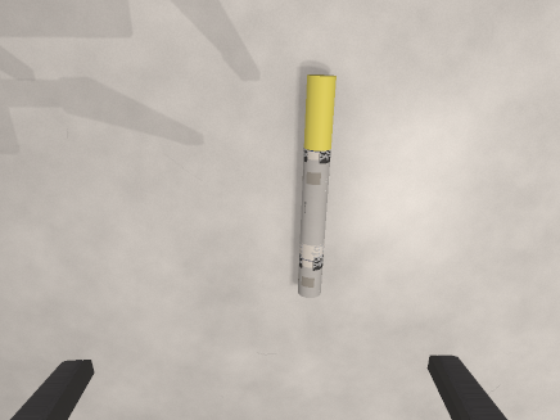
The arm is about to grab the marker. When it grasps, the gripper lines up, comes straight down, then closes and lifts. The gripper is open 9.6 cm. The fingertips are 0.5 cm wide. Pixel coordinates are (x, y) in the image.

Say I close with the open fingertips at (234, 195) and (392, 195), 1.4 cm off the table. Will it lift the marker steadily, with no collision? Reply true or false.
false
